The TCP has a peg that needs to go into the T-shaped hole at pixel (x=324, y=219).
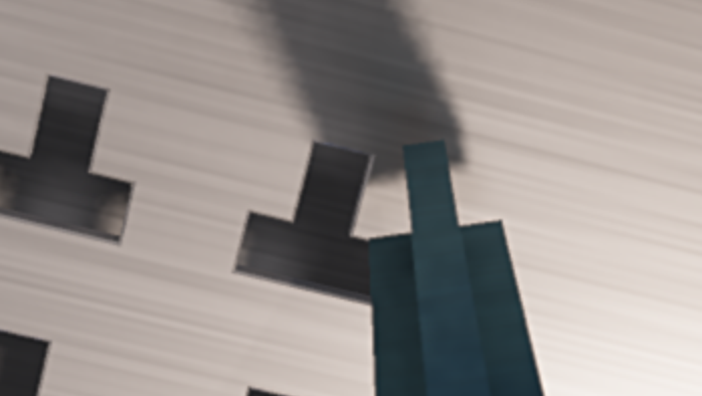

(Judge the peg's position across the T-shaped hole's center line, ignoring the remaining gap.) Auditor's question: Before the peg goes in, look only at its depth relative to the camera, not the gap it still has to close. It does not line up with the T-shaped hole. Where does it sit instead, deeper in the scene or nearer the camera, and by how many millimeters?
Nearer the camera, 1.4 mm
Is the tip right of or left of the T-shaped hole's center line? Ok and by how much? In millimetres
Right, 8.4 mm
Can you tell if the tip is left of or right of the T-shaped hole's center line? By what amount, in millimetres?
Right, 8.4 mm
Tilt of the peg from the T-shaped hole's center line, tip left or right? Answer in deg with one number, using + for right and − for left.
2
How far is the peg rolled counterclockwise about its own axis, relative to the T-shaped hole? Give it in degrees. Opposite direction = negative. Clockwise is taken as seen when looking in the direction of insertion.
23
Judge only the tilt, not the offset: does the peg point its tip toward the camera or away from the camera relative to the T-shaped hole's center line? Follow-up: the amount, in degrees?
Away, 1°
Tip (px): (432, 206)
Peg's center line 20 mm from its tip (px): (442, 279)
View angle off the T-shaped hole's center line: 15°
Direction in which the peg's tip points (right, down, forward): [-0.04, -0.33, 0.94]
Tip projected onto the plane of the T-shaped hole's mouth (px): (425, 181)
